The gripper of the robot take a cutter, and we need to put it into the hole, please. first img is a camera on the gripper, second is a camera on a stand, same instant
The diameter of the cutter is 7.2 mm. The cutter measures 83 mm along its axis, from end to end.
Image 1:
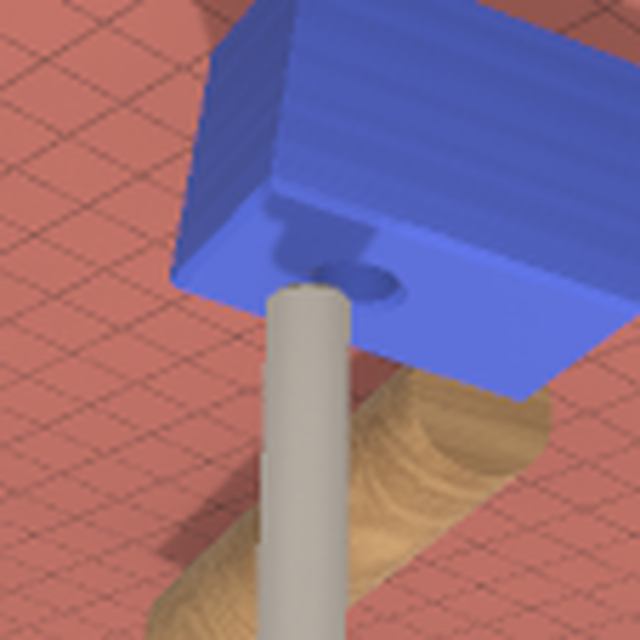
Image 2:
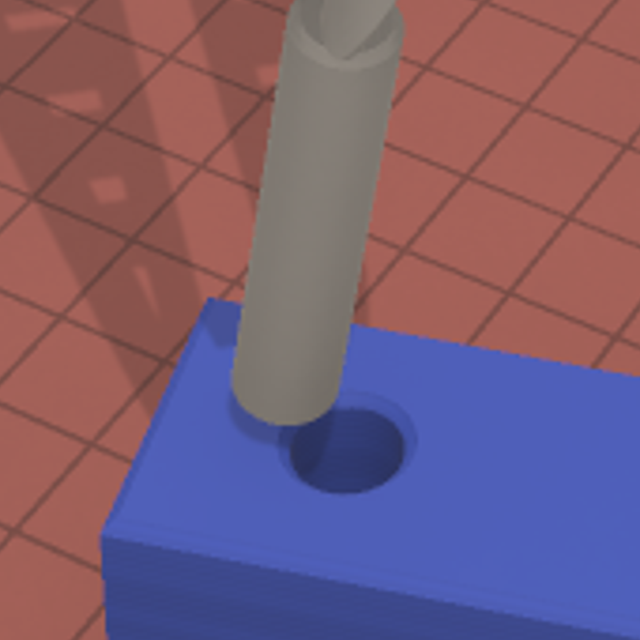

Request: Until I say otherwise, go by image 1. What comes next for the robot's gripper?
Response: Tilt the cutter's rear end 6° to the left and 7° toward the viewer, pivoting on its leading end. Move the cutter 4 mm to the right and 3 mm away from the viewer. Then guide it straight in.
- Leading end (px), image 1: x=308, y=294
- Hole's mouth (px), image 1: x=354, y=288
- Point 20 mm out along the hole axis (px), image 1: x=327, y=502
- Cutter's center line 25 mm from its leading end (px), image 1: x=302, y=588
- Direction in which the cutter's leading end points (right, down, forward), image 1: [-0.02, -0.85, 0.53]
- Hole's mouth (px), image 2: x=347, y=442
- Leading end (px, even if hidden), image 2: x=284, y=387
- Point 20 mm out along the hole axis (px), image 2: x=343, y=226
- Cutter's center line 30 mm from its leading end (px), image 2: x=334, y=94
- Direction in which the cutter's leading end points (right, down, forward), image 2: [-0.19, 0.75, 0.63]
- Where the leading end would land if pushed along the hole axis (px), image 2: x=285, y=416
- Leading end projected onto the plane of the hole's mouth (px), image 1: x=312, y=266
